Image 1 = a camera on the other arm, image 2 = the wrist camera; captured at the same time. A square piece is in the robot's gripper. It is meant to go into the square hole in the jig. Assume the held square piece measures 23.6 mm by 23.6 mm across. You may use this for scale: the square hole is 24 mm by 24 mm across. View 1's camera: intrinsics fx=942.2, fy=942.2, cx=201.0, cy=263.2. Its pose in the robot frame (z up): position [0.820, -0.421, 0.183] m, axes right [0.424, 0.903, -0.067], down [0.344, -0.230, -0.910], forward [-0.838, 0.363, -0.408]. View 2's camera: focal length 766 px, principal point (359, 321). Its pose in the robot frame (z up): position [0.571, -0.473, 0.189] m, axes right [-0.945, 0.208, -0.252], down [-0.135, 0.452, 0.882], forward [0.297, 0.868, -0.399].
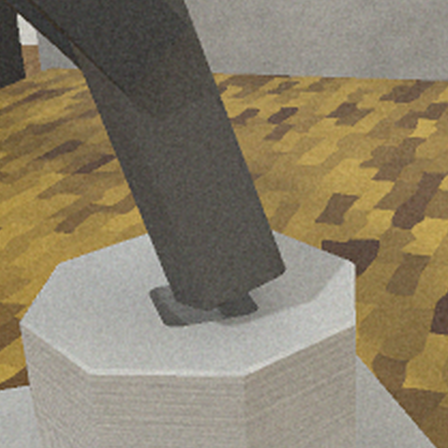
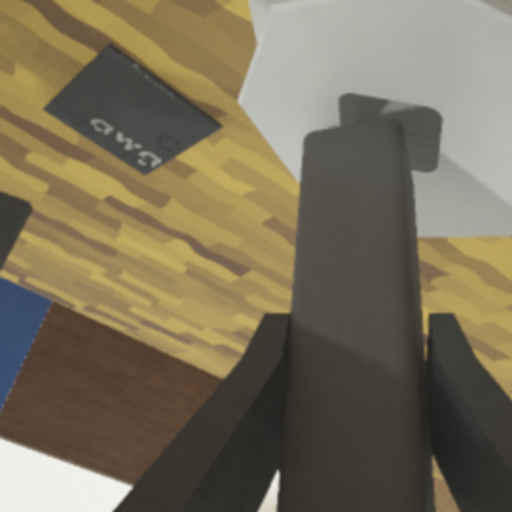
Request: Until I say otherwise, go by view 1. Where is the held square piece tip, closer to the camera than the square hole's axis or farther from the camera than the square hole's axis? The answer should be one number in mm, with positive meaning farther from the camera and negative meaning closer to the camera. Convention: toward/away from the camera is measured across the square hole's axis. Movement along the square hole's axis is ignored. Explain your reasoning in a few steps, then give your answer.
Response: View 1: tip at (230, 287), square hole at (202, 300)
View 2: tip at (360, 163), square hole at (389, 134)
Let g be the gap along the axis, d the offset away from view 1's camera, and s the offset to the right in view 1
s ≈ 7.3 mm
In view 1 it looks 2.6 mm out along the axis: 0.9 g + 0.44 d - 0.01 s = 2.6
In view 2 it looks -4.8 mm across the axis (right is positive): 1.0 d - 0.06 s = -4.8
Solving: g = 5.1 mm, d = -4.4 mm
Answer: -4.4
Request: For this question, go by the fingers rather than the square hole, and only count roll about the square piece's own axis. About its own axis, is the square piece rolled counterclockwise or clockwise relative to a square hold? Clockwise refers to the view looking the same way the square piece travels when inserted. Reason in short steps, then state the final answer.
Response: Across its tip, its midline runs from (191, 306) to (268, 268)
Square in the fingers, that would run from (188, 305) to (271, 269)
So it's rolled about 11° counterclockwise
Answer: counterclockwise
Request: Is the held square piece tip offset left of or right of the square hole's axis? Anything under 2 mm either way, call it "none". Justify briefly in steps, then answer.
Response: Tip at (230, 287), square hole at (202, 300)
Gap along the axis ≈ 5.2 mm
Pushed straight in, it lands at (231, 306)
Its miss has a component of 29.1 px right
Scale that way ≈ 3.99 px/mm
Offset = 29.1 / 3.99 = 7.3 mm
Answer: right
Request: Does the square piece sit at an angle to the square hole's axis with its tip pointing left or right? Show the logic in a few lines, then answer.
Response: Tip at (230, 287)
50 mm back along its center line: (154, 95)
If it were straight, that would be at (218, 87)
The difference has a component of 64.6 px left
At about 4.35 px/mm, that's 64.6 / 4.35 = 14.9 mm
Its rear end leans asin(14.9 / 50) = 17° that way, so its tip points right
Answer: right
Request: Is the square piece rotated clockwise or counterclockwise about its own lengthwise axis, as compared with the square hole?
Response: counterclockwise
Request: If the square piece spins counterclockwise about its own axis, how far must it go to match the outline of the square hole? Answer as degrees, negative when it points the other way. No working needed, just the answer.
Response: -11
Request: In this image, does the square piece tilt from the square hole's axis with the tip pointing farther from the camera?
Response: no
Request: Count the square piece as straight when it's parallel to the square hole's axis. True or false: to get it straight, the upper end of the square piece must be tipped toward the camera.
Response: True
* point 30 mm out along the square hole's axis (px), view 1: (193, 188)
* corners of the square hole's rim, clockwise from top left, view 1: (146, 288), (234, 273), (262, 312), (166, 329)
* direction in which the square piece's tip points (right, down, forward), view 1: [0.36, 0.91, 0.21]
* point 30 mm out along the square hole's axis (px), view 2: (357, 242)
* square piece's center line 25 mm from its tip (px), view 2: (360, 237)
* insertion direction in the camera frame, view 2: [0.25, -0.88, 0.40]
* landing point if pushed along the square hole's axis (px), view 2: (365, 146)
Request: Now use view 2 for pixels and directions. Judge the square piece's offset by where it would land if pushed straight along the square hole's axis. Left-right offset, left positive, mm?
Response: 4.7 mm
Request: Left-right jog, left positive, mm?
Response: -4.7 mm
